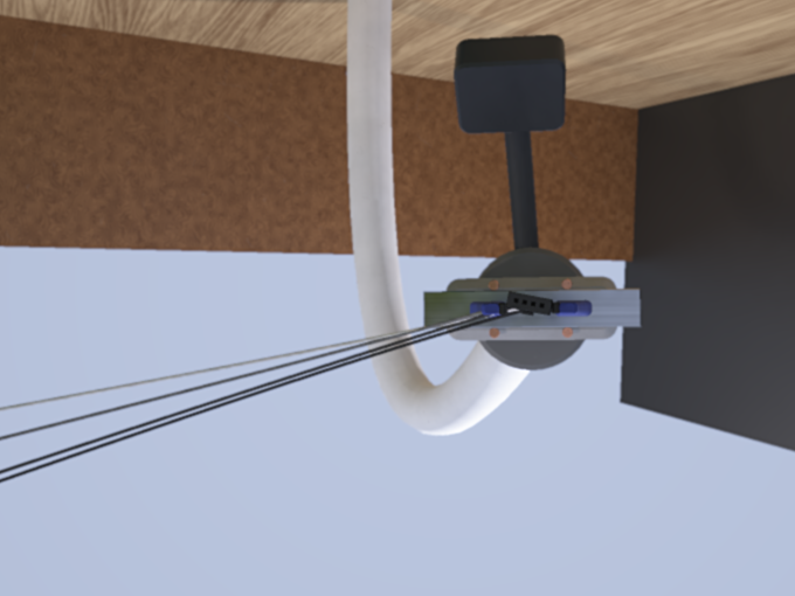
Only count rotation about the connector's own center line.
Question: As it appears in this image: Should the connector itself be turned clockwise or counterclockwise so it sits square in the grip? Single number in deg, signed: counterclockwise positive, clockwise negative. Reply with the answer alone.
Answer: 11
